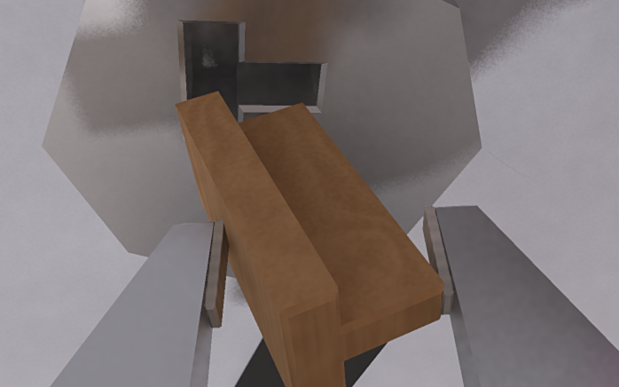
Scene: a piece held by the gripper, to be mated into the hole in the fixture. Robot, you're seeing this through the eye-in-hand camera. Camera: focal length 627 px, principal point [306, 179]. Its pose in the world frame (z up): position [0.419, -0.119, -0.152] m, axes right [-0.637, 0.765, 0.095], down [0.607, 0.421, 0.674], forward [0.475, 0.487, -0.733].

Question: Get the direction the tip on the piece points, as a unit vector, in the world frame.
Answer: [0.23, -0.21, -0.95]
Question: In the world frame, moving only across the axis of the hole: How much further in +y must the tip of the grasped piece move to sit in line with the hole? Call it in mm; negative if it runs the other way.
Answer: -3
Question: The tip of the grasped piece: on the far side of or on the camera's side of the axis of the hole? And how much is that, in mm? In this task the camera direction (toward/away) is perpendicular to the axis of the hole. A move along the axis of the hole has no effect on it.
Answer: 7 mm to the far side
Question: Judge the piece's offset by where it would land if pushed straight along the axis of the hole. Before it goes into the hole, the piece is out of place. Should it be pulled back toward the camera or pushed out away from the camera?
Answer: Pulled back
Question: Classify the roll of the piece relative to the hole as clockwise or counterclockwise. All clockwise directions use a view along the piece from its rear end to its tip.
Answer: Counterclockwise
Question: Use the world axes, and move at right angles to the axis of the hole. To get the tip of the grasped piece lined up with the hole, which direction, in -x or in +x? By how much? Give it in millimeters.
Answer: 6 mm -x
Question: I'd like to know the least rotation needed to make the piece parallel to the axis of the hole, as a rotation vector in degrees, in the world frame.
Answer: [12, 14, 0]
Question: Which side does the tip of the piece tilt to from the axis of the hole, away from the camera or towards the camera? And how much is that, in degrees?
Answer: 3 degrees away
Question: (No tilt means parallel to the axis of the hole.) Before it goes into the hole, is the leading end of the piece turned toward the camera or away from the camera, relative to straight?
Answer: away
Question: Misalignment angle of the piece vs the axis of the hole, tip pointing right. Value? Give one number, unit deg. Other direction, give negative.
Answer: -18
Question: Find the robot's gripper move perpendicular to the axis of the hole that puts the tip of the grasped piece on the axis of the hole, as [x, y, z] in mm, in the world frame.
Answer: [-6.4, -2.9, 0.0]
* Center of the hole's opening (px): [253, 87]
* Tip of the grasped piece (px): [246, 134]
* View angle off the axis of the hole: 34 degrees
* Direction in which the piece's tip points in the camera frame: [-0.40, -0.58, 0.71]
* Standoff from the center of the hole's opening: 5 mm
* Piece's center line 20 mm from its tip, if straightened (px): [249, 210]
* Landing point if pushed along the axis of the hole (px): [245, 117]
